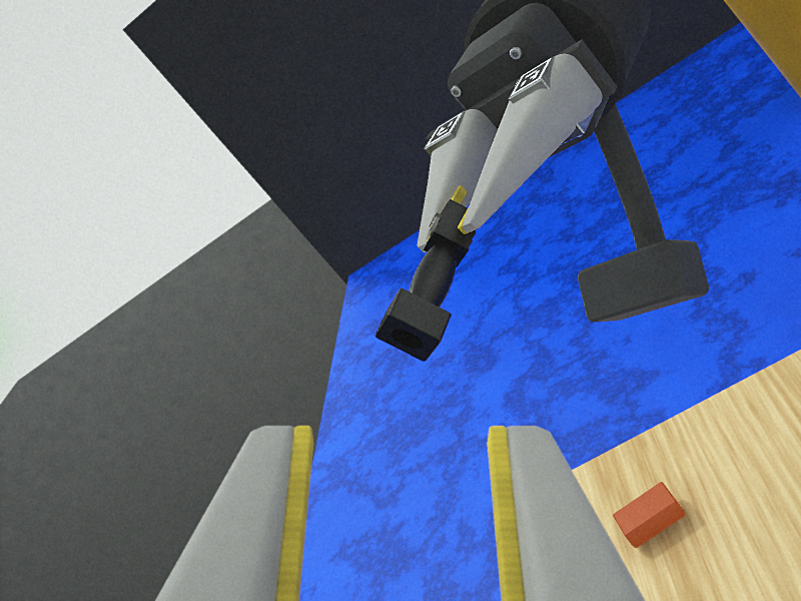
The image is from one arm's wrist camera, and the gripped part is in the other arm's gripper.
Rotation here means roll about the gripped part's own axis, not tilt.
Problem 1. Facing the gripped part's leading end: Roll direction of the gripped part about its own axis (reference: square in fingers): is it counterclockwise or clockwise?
Counterclockwise
